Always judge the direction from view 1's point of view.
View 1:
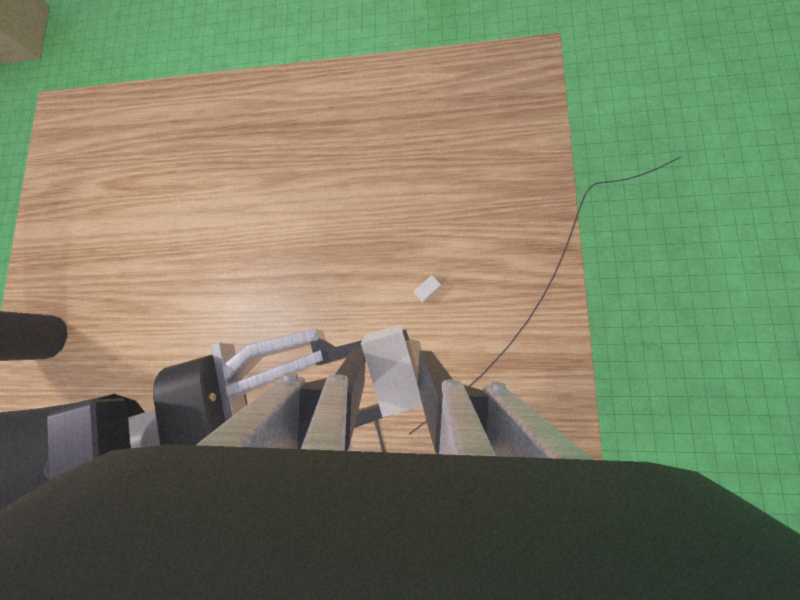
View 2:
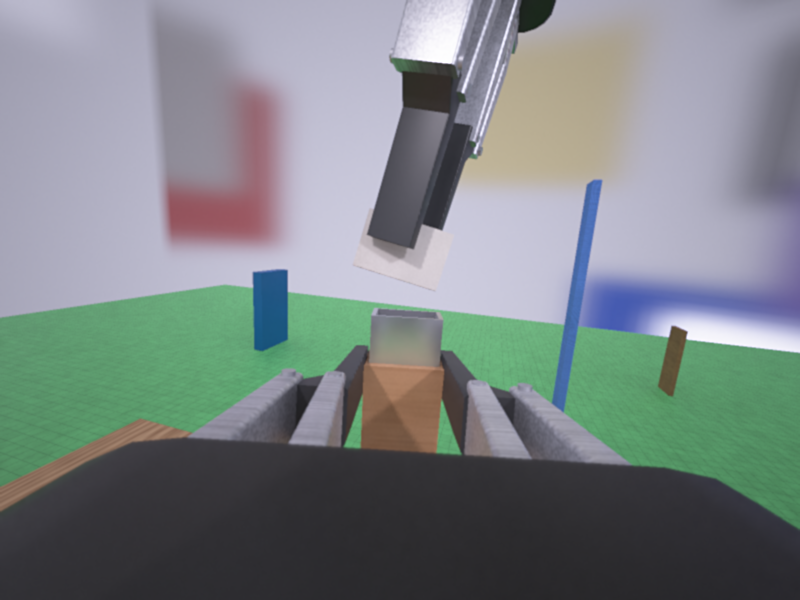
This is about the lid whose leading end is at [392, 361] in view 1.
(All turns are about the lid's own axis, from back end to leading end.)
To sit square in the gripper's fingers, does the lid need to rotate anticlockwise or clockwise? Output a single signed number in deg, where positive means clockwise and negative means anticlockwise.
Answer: +19

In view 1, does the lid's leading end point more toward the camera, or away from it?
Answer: Away

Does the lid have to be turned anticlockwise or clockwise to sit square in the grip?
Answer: Clockwise
